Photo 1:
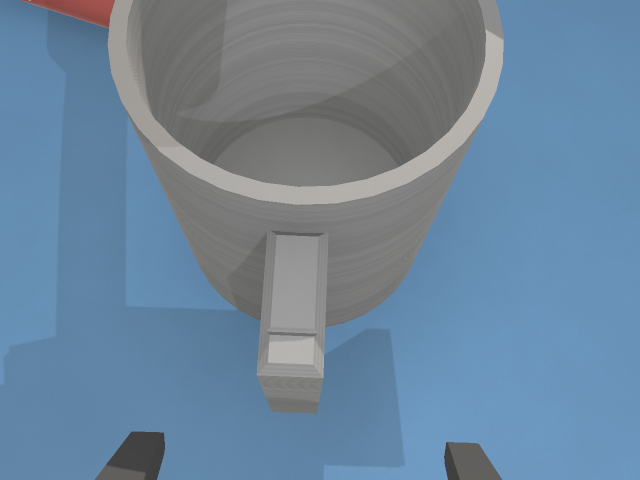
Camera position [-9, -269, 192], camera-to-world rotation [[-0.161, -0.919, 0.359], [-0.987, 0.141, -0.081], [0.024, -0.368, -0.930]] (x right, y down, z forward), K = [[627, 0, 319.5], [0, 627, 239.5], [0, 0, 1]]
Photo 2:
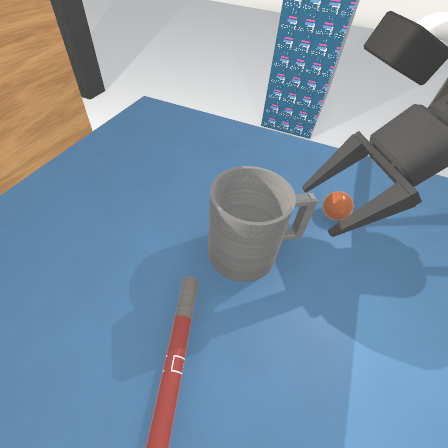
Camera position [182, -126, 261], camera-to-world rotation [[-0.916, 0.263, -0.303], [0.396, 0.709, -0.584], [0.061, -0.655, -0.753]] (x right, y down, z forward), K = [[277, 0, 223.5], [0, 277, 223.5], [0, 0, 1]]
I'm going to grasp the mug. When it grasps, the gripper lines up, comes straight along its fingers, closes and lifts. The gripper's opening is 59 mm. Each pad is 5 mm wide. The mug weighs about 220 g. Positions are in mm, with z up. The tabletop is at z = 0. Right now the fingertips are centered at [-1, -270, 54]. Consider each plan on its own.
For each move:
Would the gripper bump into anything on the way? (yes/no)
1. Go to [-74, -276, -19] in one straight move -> yes
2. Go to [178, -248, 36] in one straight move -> yes
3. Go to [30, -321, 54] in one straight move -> yes
